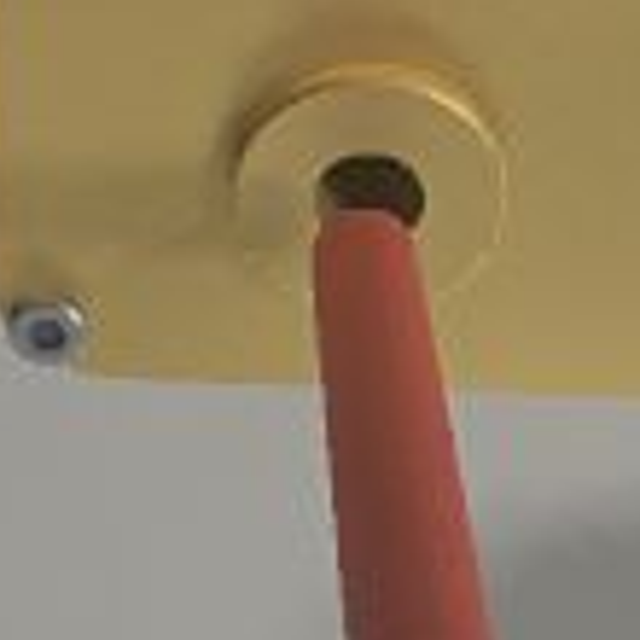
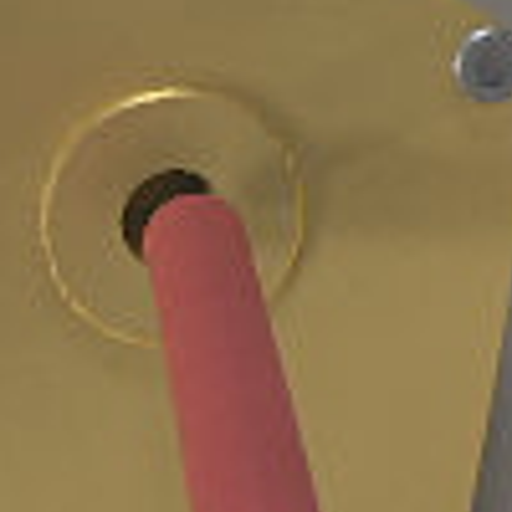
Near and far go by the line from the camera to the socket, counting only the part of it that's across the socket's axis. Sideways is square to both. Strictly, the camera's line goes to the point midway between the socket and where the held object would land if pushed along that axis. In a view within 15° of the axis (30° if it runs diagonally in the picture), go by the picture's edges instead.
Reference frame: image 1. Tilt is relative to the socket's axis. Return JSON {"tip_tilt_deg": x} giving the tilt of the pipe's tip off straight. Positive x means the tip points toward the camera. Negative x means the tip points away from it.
{"tip_tilt_deg": -11}
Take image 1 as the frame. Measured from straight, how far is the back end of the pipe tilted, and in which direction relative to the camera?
11°, toward the camera
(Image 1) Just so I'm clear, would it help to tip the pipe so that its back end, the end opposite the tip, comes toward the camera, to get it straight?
No
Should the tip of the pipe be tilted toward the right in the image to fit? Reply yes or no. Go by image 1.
yes
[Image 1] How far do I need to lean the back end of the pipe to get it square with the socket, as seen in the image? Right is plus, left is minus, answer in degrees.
-3°
